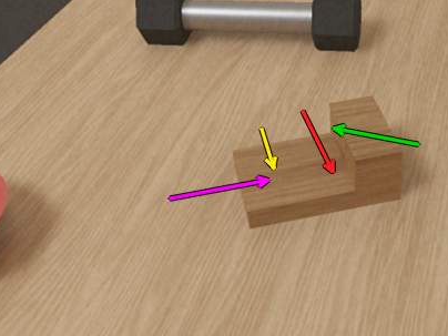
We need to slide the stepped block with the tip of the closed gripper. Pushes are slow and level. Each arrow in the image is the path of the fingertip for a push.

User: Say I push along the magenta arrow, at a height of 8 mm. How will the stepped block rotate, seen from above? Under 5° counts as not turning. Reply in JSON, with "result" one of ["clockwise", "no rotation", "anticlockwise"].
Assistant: {"result": "no rotation"}
